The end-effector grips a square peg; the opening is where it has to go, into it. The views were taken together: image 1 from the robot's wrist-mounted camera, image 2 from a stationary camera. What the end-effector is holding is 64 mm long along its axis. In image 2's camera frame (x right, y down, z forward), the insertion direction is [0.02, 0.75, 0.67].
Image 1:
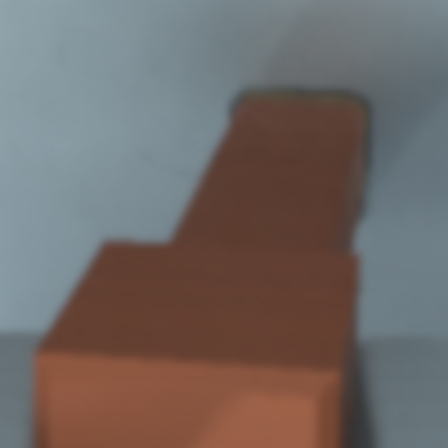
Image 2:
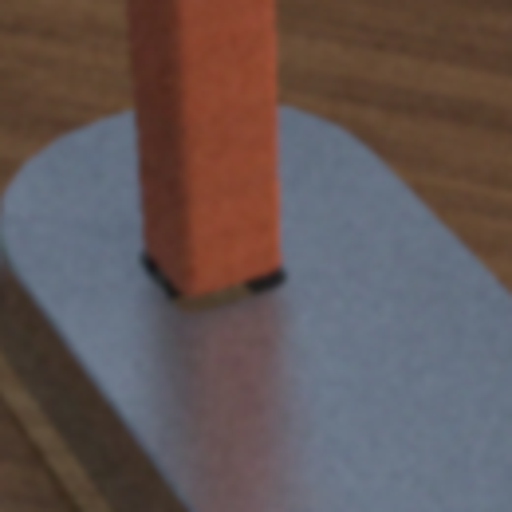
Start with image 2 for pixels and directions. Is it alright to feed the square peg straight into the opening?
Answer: Yes. It's lined up and straight, so push it straight in.
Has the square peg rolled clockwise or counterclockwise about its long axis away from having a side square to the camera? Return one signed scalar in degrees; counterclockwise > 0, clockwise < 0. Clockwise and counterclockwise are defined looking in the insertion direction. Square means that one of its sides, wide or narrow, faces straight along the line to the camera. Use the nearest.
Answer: 24.6
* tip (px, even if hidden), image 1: x=298, y=161
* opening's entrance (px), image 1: x=299, y=158
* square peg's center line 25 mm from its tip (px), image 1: x=265, y=257
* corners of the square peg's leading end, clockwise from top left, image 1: x=243, y=104, x=356, y=109, x=352, y=218, x=241, y=212
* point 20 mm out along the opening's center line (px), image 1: x=274, y=230
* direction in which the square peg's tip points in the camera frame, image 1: [0.13, -0.28, 0.95]
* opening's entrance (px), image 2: x=212, y=267
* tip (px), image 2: x=211, y=258
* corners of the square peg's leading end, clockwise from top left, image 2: x=147, y=247, x=233, y=219, x=276, y=269, x=189, y=298
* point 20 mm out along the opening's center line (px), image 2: x=203, y=91
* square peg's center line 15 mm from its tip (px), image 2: x=205, y=127
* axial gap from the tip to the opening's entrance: 1.1 mm
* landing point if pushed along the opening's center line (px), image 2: x=212, y=267
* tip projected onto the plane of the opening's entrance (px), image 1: x=299, y=158
